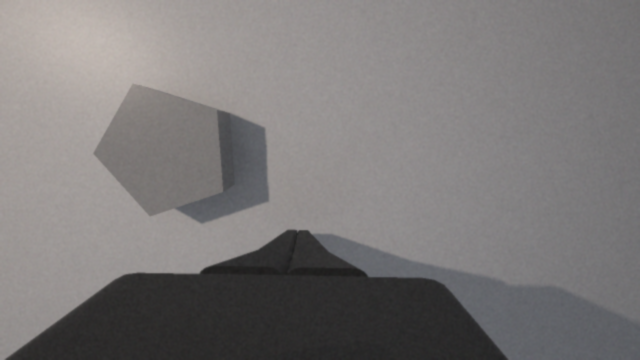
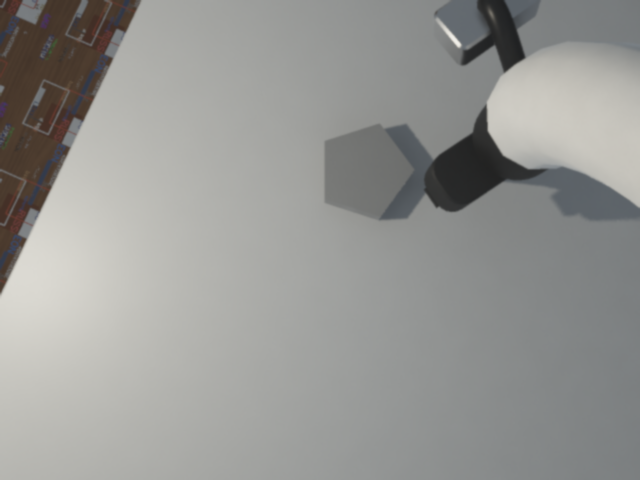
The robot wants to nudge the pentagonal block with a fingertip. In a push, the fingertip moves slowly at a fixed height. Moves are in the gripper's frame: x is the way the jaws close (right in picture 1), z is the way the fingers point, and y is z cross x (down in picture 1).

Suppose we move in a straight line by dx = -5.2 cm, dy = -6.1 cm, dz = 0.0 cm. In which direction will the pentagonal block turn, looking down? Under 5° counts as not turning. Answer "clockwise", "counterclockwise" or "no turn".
counterclockwise

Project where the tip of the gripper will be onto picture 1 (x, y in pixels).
(211, 135)

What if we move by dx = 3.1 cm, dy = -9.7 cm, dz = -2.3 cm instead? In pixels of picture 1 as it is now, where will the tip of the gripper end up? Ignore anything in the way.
(361, 65)

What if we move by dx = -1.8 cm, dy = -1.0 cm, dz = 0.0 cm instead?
(268, 218)

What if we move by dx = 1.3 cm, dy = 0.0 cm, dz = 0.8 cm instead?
(317, 230)

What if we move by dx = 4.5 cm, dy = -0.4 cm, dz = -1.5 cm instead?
(373, 239)
